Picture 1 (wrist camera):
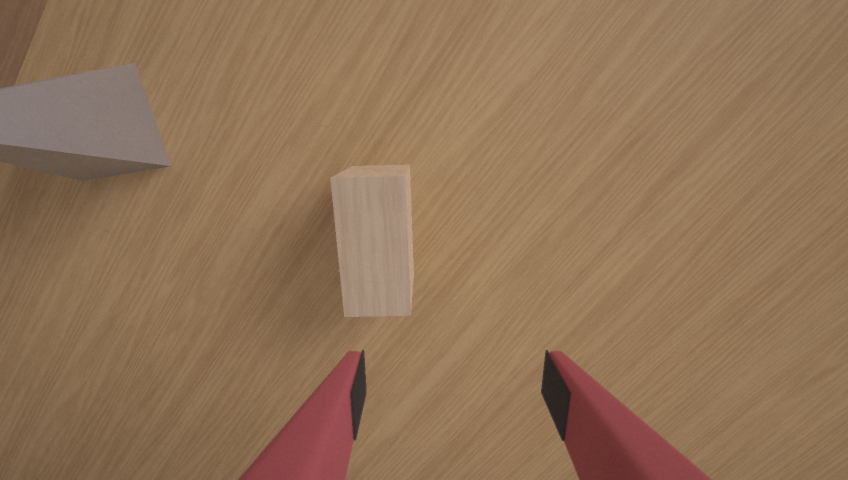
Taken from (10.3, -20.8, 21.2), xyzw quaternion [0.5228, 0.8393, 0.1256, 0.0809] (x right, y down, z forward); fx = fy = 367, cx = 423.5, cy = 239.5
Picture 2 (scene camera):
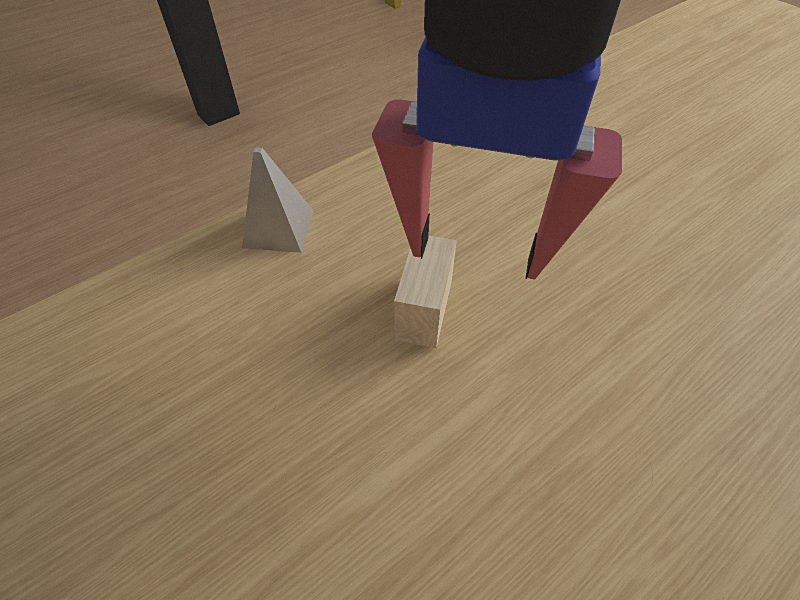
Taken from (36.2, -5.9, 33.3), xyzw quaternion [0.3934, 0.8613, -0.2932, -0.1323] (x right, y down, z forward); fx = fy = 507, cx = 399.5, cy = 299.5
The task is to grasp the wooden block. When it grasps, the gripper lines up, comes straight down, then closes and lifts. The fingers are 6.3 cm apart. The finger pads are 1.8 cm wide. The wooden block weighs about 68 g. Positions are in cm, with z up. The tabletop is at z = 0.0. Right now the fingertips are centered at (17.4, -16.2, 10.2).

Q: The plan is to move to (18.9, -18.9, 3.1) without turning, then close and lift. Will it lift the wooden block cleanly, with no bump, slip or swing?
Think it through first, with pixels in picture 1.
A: Open fingertips: (329, 291) and (445, 291)
Their height above the table: 3.1 cm
Way in: clear.
The fingers overlap it by 2.0 cm from their tips.
Width at the pads: 3.3 cm
Once gripped, the pads press on it head-on.
Weight: about 68 g
Center of mass: (379, 235), 3.0 cm horizontally from the middle of where it's gripped
The pads can hold that.
Answer: Yes

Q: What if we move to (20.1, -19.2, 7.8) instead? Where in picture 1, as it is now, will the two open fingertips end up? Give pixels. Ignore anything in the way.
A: (283, 358) and (431, 358)

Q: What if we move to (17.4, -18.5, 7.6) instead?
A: (324, 310) and (476, 310)

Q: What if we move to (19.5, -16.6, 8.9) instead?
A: (338, 387) and (495, 387)

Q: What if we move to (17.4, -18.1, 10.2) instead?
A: (314, 350) and (495, 350)

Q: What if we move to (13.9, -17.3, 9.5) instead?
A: (377, 270) and (561, 270)

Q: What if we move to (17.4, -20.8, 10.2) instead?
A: (241, 320) and (427, 320)

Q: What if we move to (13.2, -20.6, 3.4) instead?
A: (337, 183) and (466, 182)

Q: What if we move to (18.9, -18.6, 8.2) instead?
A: (304, 347) and (458, 348)
